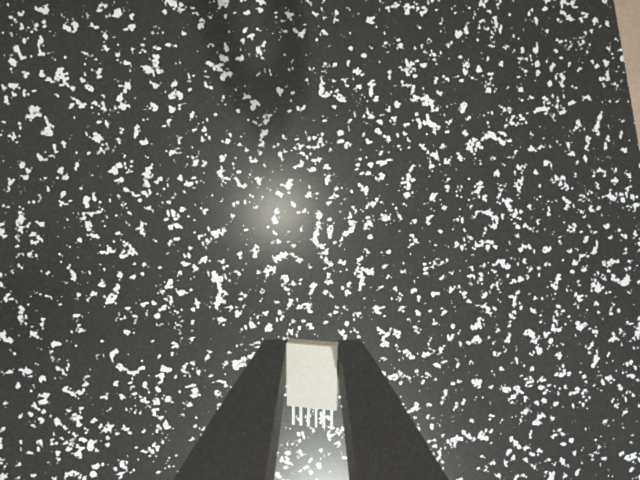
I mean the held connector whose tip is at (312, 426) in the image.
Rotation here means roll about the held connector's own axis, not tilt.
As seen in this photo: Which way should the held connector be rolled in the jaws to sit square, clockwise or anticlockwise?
Anticlockwise
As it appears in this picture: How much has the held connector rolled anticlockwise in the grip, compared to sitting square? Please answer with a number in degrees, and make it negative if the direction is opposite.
-11
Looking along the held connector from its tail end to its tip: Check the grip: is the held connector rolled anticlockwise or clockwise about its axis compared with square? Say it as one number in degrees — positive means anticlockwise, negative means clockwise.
-11
